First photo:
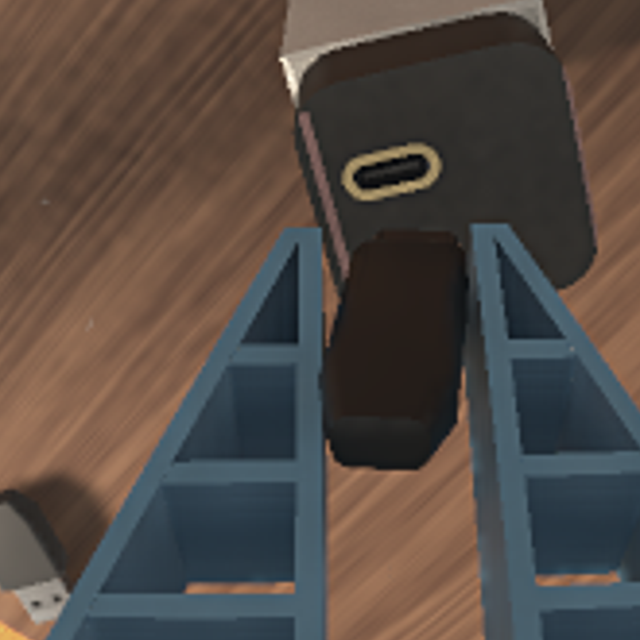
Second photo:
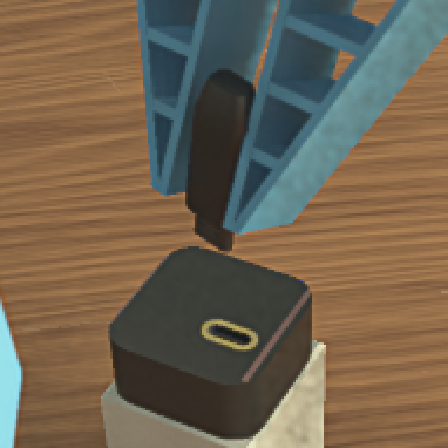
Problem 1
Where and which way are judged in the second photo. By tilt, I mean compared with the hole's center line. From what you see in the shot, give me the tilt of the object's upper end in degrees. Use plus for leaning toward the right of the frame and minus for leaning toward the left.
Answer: 7°
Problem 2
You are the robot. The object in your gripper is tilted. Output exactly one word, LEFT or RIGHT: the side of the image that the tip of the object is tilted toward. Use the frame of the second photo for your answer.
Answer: LEFT
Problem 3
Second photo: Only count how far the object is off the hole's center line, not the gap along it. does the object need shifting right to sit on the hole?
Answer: yes
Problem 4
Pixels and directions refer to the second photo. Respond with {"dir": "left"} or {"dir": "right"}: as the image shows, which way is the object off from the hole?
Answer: {"dir": "left"}
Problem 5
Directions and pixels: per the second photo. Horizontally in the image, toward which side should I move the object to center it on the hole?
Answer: The right.
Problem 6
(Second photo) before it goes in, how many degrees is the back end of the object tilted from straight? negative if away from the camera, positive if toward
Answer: +4°
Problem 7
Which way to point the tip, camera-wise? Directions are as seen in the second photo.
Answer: Toward the camera.
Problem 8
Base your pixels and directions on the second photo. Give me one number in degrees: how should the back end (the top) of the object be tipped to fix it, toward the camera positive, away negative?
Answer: -4°
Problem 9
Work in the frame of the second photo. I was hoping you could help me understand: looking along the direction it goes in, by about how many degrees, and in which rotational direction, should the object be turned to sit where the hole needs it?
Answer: 13° counterclockwise
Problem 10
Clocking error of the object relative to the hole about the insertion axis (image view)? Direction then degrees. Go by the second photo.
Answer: CW 13 deg
